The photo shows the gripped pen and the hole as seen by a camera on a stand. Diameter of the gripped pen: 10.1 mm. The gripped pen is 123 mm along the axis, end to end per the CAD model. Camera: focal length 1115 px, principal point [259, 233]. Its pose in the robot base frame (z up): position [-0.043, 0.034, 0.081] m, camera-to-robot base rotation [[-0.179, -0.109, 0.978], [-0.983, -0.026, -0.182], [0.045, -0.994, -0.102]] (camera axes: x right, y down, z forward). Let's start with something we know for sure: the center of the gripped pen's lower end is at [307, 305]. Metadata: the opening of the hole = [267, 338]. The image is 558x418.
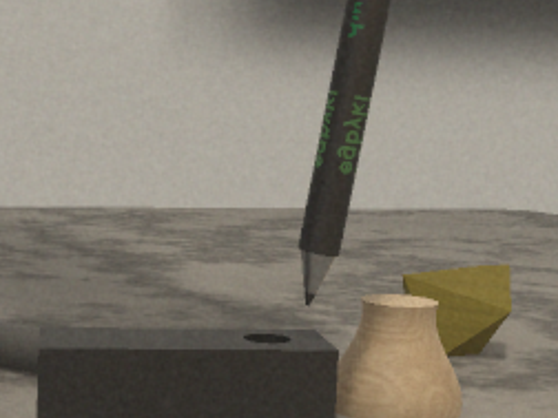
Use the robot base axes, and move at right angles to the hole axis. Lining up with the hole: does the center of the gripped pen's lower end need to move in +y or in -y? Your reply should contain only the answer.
+y
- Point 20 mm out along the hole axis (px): [271, 257]
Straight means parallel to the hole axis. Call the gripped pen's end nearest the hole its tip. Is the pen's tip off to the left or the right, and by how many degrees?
The left, 8°
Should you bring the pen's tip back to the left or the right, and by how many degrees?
The right, 8°
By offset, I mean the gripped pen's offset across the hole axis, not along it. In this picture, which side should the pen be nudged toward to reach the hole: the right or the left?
It should be nudged toward the left.
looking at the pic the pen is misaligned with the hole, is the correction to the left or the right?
to the left
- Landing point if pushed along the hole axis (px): [305, 341]
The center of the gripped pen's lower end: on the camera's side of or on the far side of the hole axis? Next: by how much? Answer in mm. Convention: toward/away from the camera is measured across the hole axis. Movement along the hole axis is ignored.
Hard to tell from this view: somewhere between 5.0 mm to the camera's side and 7.0 mm to the far side. I'd look again from closer, or from another side.
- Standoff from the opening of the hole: 8.8 mm
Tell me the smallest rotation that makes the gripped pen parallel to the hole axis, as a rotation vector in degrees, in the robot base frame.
[-7, 5, 0]
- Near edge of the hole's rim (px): [266, 343]
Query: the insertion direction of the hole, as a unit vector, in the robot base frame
[0.00, 0.00, -1.00]
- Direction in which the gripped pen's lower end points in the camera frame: [-0.19, 0.97, 0.16]
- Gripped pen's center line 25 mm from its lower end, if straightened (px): [312, 202]
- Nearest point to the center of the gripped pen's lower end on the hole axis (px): [269, 302]
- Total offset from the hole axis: 9.4 mm
